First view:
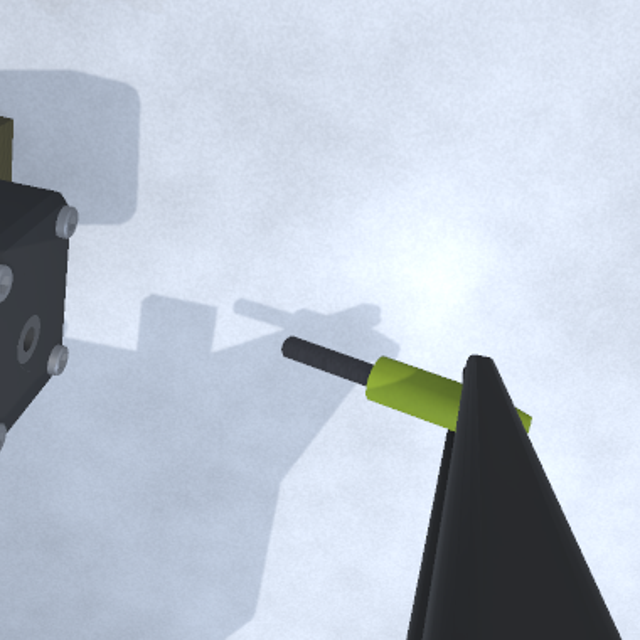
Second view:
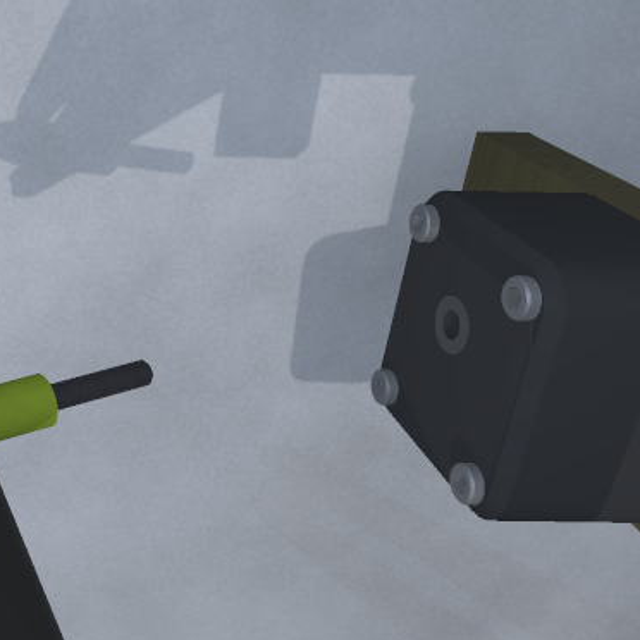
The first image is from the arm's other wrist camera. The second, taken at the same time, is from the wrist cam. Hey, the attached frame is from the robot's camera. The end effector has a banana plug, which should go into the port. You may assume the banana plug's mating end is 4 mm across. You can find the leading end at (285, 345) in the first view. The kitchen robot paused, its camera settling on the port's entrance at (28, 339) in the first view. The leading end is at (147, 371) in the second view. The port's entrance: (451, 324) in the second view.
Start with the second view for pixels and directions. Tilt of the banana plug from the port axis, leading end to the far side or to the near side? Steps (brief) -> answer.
If it were straight, the banana plug would be seen about 75° from end-on
It's seen about 59° from end-on
Its back end leans 75 - 59 = 16° to the near side, so its leading end points to the far side
Final answer: Far side

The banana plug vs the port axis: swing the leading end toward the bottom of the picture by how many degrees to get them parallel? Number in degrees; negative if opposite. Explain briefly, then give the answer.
Leading end at (147, 371)
20 mm back along its center line: (32, 403)
If it were straight, that would be at (17, 369)
The difference has a component of 31.8 px toward the bottom of the picture
At about 6.74 px/mm, that's 31.8 / 6.74 = 4.7 mm
Its back end leans asin(4.7 / 20) = 14° that way, so its leading end points toward the top of the picture
Final answer: 14

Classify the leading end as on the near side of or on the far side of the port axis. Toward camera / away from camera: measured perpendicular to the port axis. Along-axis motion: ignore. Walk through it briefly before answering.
The second view: leading end at (147, 371), port at (451, 324)
The first view: leading end at (285, 345), port at (28, 339)
Let g be the gap along the axis, d the offset away from the second view's camera, and s the offset downward in the second view
s ≈ 7.8 mm
In the second view it looks 41.0 mm out along the axis: 0.87 g + 0.5 d - 0.01 s = 41.0
In the first view it looks -7.5 mm across the axis (down is positive): -0.89 d - 0.45 s = -7.5
Solving: g = 44.6 mm, d = 4.5 mm
Final answer: Far side

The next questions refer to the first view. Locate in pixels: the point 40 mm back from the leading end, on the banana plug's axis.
(495, 420)

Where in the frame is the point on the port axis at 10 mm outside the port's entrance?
(85, 350)

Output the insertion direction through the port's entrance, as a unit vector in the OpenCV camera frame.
[-0.97, -0.21, -0.08]

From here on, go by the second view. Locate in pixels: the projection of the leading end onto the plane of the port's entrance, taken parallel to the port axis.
(437, 376)

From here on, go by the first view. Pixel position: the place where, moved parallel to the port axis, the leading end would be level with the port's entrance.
(31, 294)
